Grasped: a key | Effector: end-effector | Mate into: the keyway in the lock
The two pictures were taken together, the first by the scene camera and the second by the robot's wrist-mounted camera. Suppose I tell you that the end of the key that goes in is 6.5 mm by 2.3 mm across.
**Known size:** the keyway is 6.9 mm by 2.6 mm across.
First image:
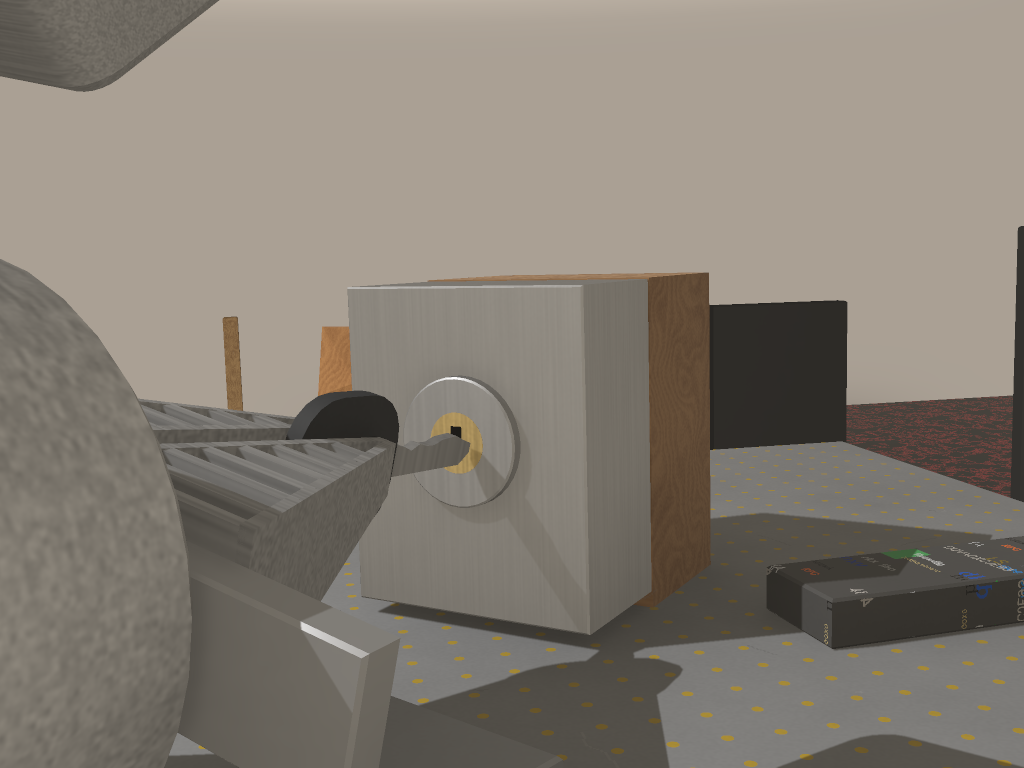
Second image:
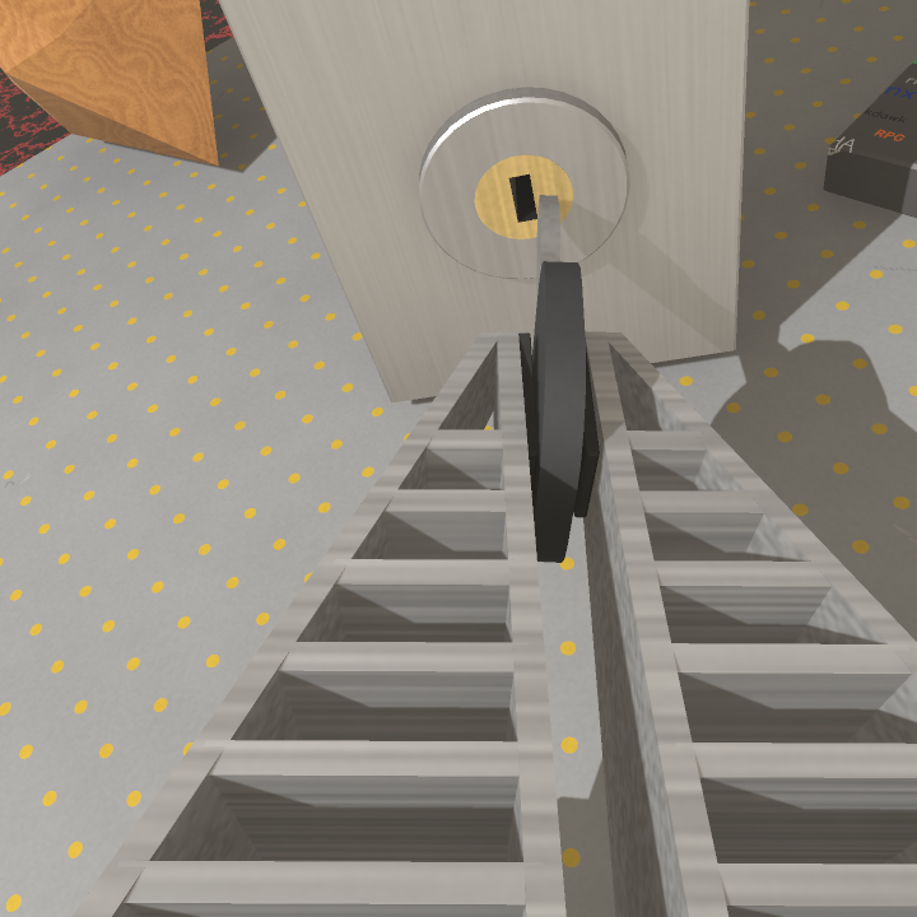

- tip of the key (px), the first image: x=464, y=446
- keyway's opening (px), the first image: x=456, y=443
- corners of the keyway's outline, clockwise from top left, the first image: x=450, y=426, x=461, y=426, x=462, y=460, x=451, y=459
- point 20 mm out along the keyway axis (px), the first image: x=398, y=460
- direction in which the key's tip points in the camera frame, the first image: [0.54, -0.05, 0.84]
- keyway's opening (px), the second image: x=523, y=198
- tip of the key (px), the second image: x=547, y=202
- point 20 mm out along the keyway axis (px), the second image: x=532, y=305
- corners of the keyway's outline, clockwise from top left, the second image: x=508, y=177, x=529, y=173, x=538, y=219, x=518, y=222
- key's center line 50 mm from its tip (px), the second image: x=553, y=517
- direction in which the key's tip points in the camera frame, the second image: [0.06, -0.75, 0.66]
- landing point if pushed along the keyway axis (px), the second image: x=547, y=195
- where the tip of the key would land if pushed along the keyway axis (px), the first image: x=468, y=444
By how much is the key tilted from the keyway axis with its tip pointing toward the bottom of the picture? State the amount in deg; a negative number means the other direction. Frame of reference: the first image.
5
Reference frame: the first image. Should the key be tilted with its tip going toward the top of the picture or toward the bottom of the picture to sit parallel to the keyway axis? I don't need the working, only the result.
up
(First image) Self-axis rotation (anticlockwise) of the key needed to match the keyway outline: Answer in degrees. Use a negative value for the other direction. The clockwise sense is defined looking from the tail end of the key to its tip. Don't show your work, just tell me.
13
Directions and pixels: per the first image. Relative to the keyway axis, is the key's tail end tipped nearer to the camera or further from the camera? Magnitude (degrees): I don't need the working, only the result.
further, 1°
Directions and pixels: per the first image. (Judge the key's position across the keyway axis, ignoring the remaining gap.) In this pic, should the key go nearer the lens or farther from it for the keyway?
Farther
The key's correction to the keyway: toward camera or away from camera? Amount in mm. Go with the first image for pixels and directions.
Away from camera, 2.8 mm.
